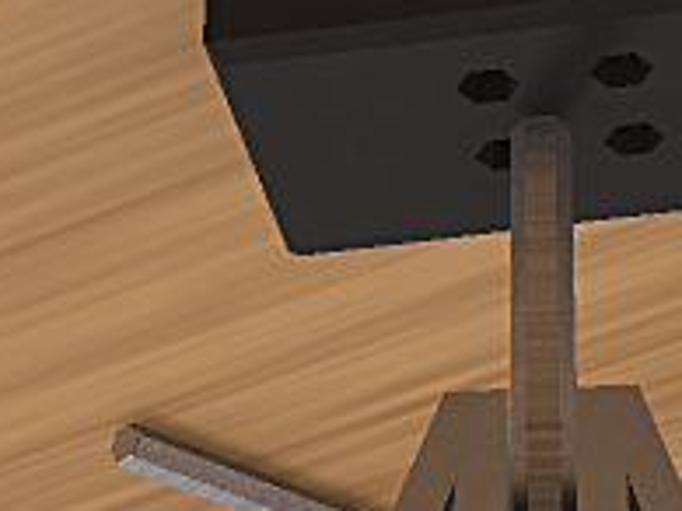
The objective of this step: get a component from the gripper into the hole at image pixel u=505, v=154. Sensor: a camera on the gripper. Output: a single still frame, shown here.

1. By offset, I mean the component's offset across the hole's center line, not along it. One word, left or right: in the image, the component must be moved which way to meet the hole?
left
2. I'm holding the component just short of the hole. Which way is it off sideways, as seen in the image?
Right.
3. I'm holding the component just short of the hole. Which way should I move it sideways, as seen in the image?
Left.
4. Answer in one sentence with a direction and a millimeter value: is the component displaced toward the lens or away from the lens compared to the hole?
It is displaced 4.9 mm toward the lens.
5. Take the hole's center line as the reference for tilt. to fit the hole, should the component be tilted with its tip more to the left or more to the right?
left
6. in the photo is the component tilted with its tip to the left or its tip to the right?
right
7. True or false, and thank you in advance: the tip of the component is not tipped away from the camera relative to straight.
False
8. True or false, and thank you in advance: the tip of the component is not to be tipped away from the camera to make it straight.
True
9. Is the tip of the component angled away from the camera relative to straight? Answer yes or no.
yes
